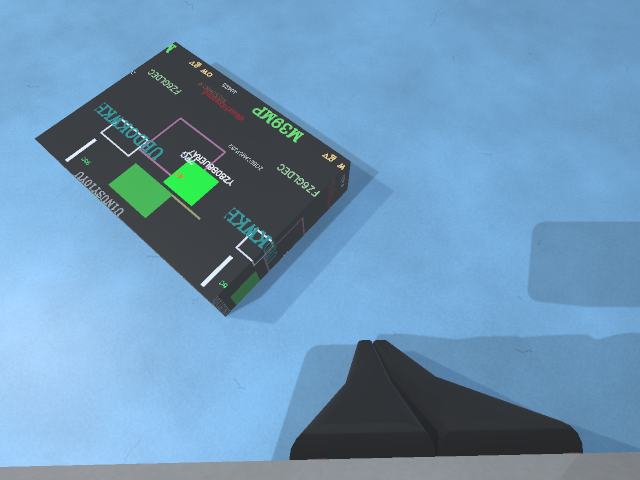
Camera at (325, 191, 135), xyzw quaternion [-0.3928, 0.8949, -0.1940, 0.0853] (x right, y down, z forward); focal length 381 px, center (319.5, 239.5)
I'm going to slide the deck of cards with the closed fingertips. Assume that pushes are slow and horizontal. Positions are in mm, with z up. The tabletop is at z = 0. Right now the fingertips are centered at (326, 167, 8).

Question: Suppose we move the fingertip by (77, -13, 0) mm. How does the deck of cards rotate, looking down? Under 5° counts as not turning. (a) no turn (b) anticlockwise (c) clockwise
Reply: b

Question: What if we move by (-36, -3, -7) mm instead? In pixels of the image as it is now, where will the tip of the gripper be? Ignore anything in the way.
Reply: (459, 437)

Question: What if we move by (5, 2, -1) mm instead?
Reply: (357, 346)
